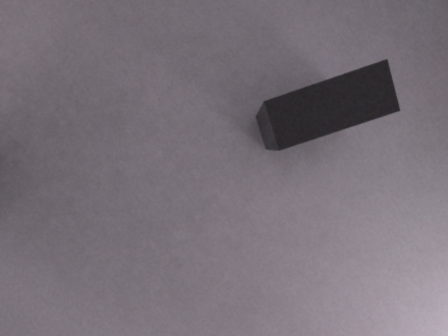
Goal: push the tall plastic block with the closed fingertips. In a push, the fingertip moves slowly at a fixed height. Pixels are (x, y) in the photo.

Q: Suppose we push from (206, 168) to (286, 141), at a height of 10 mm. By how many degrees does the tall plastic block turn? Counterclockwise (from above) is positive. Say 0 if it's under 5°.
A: 18
